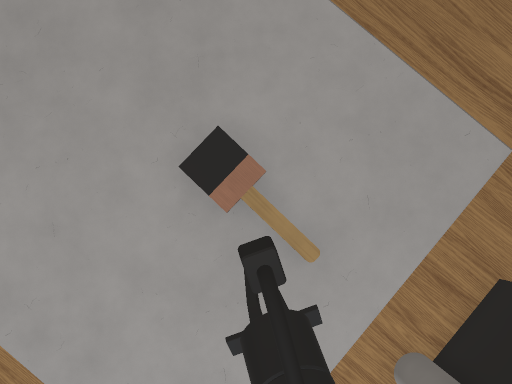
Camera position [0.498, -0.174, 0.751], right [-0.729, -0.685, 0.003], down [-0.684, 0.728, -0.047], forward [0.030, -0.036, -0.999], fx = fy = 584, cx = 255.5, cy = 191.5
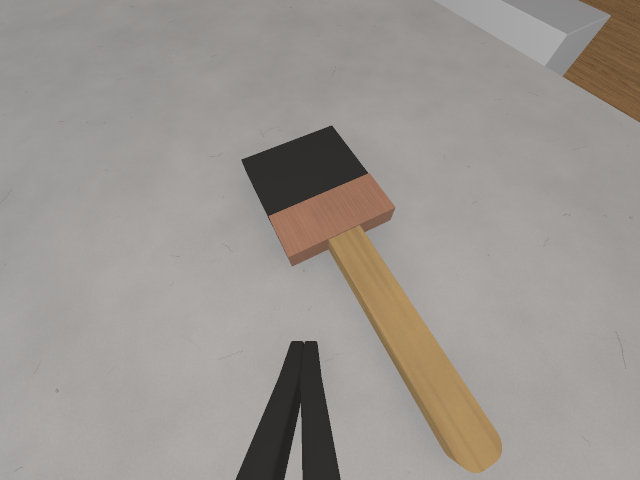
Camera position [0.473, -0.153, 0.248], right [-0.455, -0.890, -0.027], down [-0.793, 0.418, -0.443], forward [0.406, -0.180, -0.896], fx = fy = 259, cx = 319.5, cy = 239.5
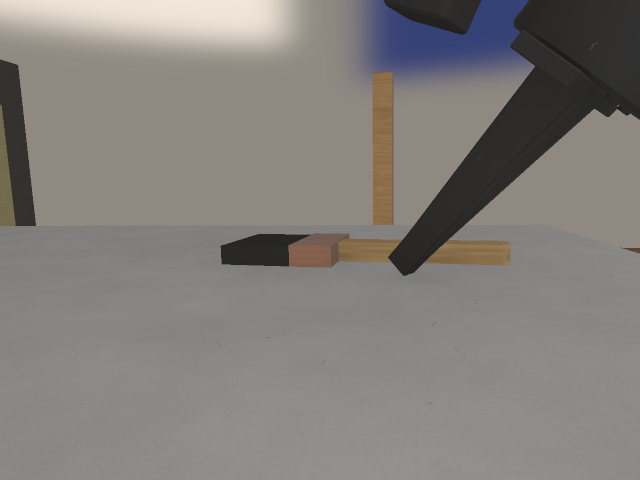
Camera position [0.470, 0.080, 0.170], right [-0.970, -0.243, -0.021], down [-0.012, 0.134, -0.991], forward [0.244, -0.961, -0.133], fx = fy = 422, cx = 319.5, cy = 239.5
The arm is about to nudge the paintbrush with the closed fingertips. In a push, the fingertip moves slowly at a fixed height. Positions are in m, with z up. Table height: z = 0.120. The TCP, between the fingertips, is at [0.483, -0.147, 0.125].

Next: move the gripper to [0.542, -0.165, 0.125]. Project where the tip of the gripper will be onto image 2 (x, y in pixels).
[288, 229]

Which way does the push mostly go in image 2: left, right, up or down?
up

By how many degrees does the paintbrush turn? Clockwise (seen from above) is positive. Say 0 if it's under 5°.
14

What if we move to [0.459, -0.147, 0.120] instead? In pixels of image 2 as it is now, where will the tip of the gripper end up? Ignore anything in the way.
[330, 410]

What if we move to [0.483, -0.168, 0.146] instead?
[350, 323]
